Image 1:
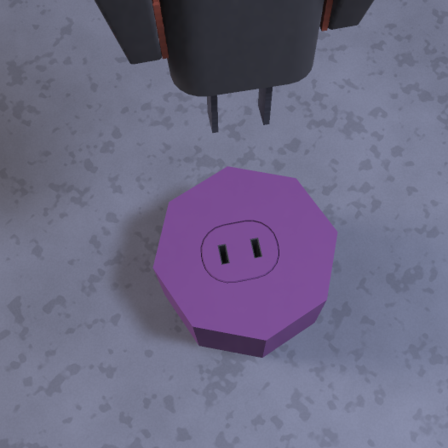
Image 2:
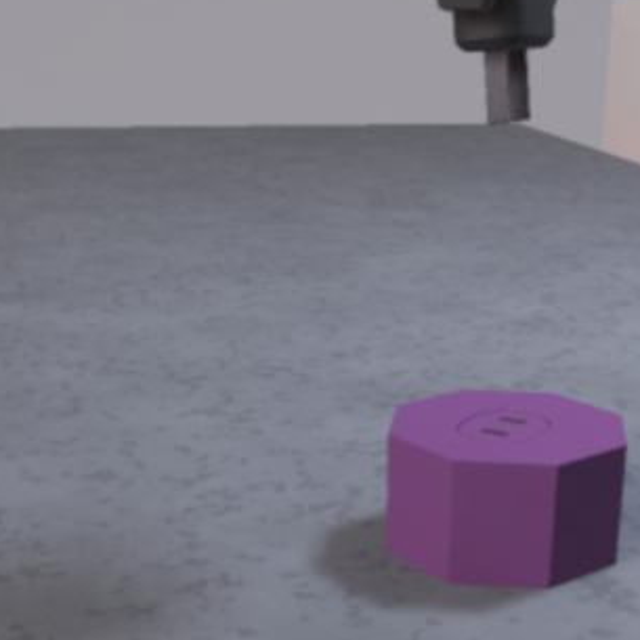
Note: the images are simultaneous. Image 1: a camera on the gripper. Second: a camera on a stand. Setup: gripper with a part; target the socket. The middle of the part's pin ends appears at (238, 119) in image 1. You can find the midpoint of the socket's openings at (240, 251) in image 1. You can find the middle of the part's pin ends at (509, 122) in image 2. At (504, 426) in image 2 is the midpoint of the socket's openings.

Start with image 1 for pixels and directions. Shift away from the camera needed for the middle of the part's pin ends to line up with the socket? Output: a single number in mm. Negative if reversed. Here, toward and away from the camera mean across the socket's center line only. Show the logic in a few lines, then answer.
Image 1: lower end at (238, 119), socket at (240, 251)
Image 2: lower end at (509, 122), socket at (504, 426)
Let g be the gap along the axis, d the offset away from image 1's camera, and s the offset to the right in image 1
s ≈ -0.5 mm
In image 1 it looks 32.2 mm out along the axis: 0.35 g + 0.94 d = 32.2
In image 2 it looks 80.0 mm out along the axis: 0.95 g + 0.18 d + 0.26 s = 80.0
Solving: g = 83.8 mm, d = 3.1 mm
=> -3.1
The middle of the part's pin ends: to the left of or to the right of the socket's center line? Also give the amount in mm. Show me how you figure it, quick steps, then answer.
Lower end at (238, 119), socket at (240, 251)
Gap along the axis ≈ 83.7 mm
Pushed straight in, it lands at (238, 243)
Its miss has a component of 1.4 px to the left
Scale that way ≈ 2.61 px/mm
Offset = 1.4 / 2.61 = 0.5 mm
=> Left, 0.5 mm
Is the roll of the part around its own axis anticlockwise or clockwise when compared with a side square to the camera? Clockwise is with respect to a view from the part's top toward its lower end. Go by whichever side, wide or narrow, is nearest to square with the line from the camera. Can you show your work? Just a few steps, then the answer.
Across its lower end, its midline runs from (210, 124) to (266, 115)
Square to the camera, that would run from (209, 119) to (267, 120)
So it's rolled about 12° anticlockwise
=> Anticlockwise
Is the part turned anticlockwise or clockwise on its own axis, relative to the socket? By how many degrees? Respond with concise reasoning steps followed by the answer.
Across its lower end, its midline runs from (210, 124) to (266, 115)
Matched to the socket, that would run from (210, 124) to (266, 115)
So it's rolled about 0°
=> 0 degrees
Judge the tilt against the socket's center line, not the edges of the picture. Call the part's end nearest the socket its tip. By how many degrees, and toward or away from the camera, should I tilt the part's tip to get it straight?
8 degrees, away from the camera.
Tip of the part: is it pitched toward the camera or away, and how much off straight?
Toward, 8°
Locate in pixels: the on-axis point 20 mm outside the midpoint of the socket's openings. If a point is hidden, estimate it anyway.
(240, 230)
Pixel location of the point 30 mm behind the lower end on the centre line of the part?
(240, 17)
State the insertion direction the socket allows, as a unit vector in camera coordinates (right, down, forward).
[0.00, 0.26, 0.97]
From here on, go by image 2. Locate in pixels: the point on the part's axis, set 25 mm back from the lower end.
(504, 20)
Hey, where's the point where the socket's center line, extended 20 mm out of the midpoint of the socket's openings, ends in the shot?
(507, 358)
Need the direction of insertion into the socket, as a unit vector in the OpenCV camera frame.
[-0.01, 0.92, 0.39]
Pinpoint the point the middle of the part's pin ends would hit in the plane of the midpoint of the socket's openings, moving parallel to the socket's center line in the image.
(494, 424)
